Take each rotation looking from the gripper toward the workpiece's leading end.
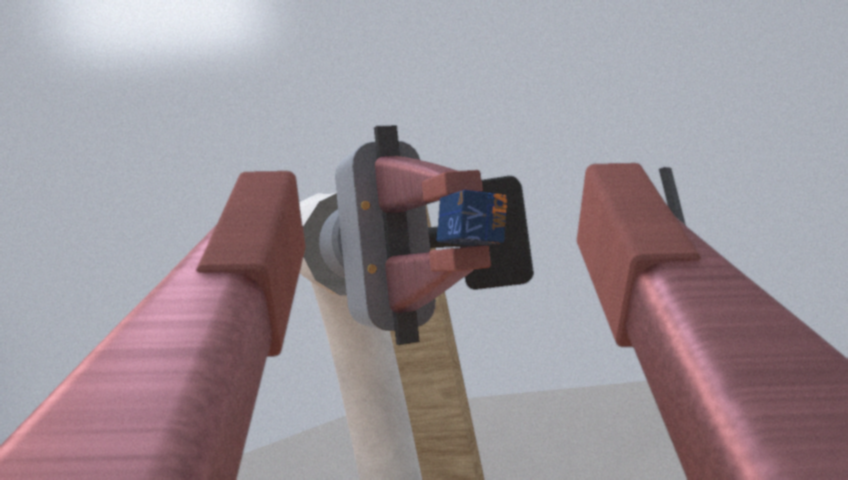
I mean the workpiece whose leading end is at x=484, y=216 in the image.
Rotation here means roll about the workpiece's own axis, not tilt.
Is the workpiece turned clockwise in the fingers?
no

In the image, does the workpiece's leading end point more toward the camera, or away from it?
toward

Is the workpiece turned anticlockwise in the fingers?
yes
